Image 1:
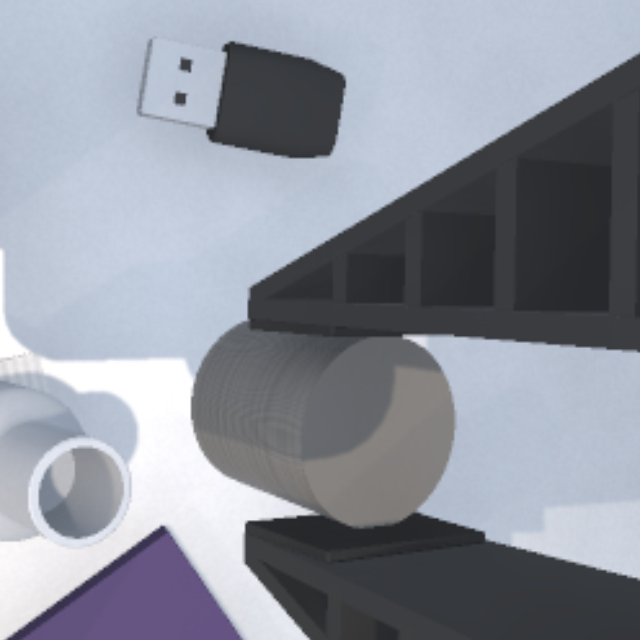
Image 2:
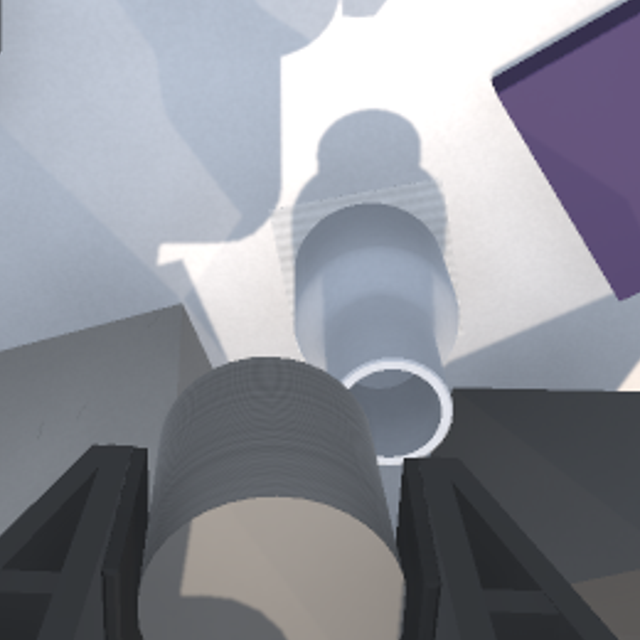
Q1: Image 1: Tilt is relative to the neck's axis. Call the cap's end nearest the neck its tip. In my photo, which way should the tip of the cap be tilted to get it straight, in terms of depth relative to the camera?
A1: Away from the camera
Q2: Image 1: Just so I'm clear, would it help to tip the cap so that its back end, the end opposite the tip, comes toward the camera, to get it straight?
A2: Yes
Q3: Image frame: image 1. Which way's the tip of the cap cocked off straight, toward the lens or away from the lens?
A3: Toward
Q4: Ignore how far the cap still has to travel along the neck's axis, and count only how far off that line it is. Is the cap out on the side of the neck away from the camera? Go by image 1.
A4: Yes
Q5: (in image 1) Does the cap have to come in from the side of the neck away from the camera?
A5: Yes
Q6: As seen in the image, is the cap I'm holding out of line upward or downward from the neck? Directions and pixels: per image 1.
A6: upward
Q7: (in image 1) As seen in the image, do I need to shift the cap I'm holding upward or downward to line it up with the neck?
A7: downward
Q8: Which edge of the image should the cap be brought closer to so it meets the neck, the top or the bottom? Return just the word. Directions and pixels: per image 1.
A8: bottom
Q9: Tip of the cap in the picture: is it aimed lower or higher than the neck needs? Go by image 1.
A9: higher
